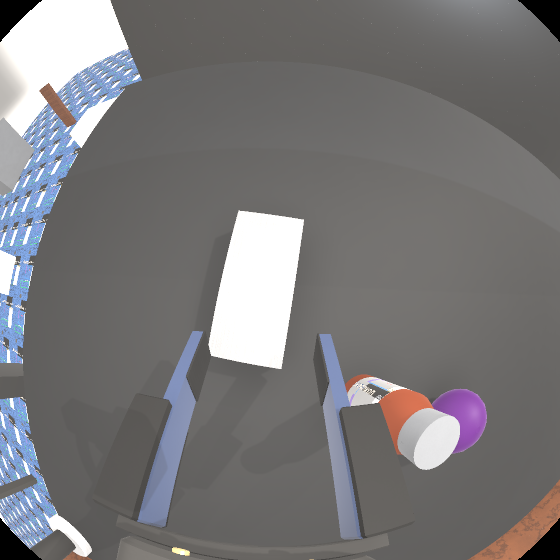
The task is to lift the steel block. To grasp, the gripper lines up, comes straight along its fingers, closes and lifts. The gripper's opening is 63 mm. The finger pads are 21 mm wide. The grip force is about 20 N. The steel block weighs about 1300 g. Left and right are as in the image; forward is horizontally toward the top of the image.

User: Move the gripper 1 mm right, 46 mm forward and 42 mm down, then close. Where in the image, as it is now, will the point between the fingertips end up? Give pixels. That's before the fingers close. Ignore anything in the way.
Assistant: (265, 285)

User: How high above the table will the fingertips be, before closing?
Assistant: 9 mm

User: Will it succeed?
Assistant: No.

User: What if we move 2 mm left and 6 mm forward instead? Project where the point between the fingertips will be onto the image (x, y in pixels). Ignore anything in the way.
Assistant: (257, 336)

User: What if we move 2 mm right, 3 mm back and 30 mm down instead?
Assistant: (267, 349)
